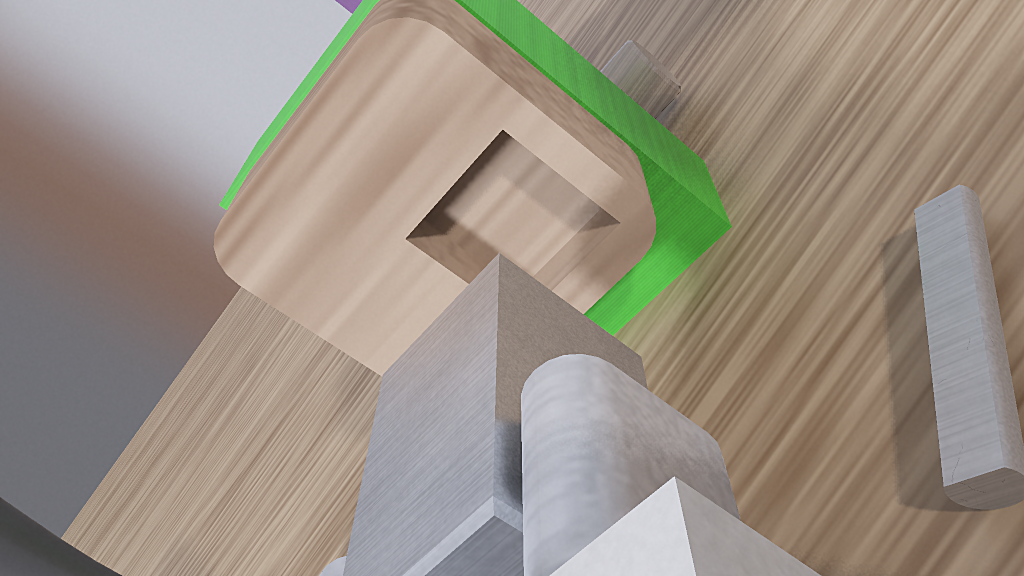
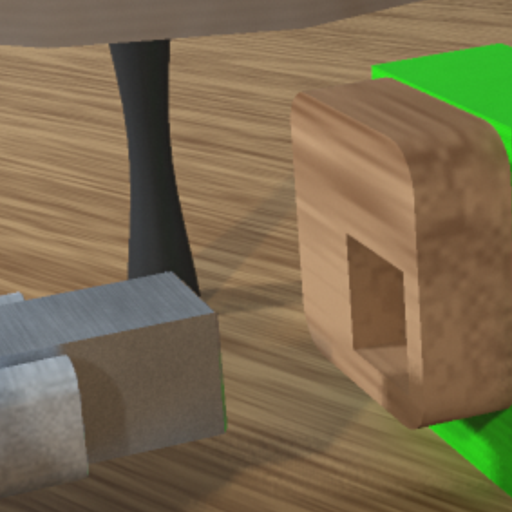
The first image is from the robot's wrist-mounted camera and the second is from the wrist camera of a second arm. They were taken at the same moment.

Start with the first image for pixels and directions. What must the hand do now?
It's lined up and straight, so slide it straight in.
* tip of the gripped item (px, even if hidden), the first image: (511, 361)
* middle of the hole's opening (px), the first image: (512, 231)
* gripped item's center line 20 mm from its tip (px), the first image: (510, 461)
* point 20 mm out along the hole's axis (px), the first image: (511, 293)
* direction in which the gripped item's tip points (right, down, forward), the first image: [0.00, -0.53, 0.85]
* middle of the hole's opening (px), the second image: (377, 312)
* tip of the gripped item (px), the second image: (202, 349)
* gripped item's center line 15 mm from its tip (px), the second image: (128, 365)
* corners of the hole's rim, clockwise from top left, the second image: (346, 232), (403, 271), (409, 396), (353, 349)
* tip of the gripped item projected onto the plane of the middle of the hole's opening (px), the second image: (376, 313)
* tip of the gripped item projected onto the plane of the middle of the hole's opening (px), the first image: (512, 233)

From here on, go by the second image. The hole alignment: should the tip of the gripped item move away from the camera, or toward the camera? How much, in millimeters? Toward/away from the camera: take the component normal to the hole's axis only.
0.4 mm toward

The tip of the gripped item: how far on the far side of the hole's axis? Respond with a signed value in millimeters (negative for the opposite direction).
0.4
